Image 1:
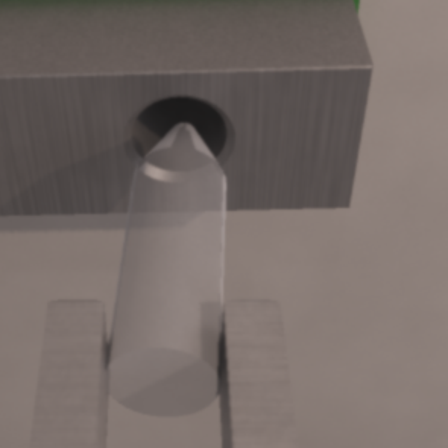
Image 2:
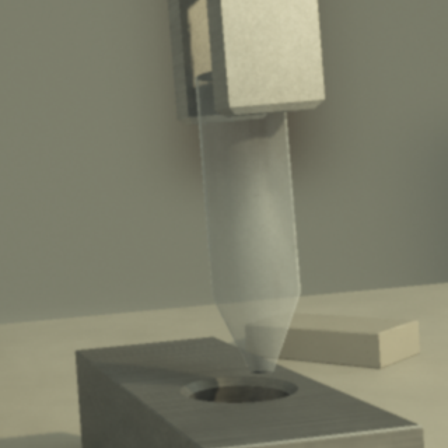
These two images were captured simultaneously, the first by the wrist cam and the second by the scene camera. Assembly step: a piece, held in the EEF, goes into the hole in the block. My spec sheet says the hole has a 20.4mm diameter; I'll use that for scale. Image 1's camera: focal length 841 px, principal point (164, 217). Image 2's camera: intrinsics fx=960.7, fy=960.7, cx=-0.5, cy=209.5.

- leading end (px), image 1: (183, 131)
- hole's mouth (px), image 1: (179, 140)
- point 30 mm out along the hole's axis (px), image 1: (181, 243)
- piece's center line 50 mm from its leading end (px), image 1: (167, 322)
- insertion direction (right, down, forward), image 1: [0.00, -0.70, 0.72]
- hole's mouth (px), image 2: (238, 389)
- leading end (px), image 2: (262, 372)
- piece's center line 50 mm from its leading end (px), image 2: (242, 130)
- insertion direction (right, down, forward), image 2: [0.07, 1.00, 0.03]
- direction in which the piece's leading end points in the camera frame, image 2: [0.07, 1.00, -0.04]
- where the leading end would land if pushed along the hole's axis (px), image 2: (263, 387)
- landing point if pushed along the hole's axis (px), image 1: (183, 122)
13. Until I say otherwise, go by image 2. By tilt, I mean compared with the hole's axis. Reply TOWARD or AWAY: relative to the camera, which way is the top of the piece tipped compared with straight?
AWAY
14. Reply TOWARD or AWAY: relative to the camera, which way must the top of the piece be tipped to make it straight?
TOWARD
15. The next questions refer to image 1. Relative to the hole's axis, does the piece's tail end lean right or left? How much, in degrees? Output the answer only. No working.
left, 4°
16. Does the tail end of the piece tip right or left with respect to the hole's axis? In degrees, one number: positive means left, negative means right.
4
